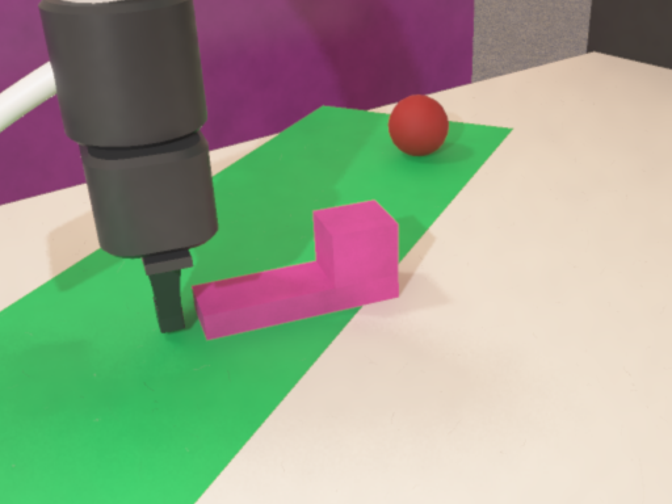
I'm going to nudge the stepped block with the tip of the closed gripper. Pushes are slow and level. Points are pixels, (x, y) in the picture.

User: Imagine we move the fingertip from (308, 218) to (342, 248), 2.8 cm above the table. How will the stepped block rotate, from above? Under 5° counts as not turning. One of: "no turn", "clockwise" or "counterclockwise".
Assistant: clockwise
